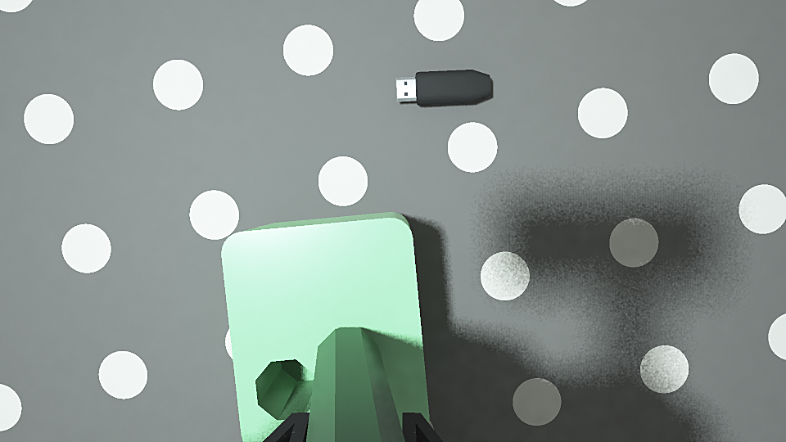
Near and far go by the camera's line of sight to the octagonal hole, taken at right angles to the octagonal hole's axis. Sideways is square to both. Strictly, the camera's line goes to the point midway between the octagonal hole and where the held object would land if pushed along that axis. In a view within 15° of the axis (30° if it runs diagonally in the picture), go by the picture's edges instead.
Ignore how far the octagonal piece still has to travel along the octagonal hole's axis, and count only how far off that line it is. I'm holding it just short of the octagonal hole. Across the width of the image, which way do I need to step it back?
To the left.

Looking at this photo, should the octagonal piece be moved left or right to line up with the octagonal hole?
It should be moved left.

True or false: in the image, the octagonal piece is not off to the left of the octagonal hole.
True

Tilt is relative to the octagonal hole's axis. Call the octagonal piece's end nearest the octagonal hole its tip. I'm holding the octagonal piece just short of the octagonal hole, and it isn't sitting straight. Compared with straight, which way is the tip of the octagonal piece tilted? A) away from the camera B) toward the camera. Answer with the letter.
A

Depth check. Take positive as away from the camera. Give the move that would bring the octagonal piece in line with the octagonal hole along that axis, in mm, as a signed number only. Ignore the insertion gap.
+16.4

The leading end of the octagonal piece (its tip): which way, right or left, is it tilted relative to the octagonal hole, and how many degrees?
Left, 5°

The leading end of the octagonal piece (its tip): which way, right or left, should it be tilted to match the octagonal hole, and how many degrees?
Right, 5°

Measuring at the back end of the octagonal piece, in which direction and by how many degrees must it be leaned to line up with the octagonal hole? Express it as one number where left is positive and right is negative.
+5°
